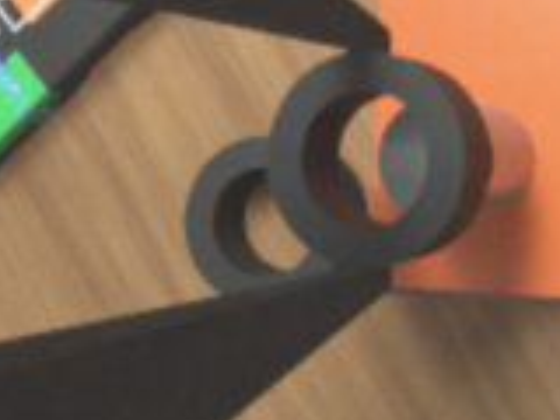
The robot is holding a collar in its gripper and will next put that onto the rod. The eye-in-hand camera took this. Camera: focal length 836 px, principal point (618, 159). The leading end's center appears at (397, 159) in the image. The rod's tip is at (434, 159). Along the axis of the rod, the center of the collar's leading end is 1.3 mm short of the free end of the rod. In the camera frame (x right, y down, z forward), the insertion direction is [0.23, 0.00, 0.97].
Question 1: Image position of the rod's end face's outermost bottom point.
(434, 222)
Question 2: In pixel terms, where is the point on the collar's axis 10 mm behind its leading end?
(369, 159)
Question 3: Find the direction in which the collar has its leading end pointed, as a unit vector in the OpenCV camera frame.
[0.23, 0.00, 0.97]
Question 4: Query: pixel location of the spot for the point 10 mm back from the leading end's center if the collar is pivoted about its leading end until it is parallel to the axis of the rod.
(369, 159)
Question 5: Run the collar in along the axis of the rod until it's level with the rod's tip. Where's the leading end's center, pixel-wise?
(400, 159)
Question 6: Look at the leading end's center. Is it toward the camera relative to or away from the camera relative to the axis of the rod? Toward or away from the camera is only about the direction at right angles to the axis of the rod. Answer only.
Away
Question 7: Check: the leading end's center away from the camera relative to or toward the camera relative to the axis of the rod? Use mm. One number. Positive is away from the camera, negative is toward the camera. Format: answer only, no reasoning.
7.1
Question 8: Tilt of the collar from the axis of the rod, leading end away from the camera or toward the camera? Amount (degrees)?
0°
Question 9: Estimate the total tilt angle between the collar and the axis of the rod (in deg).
0°
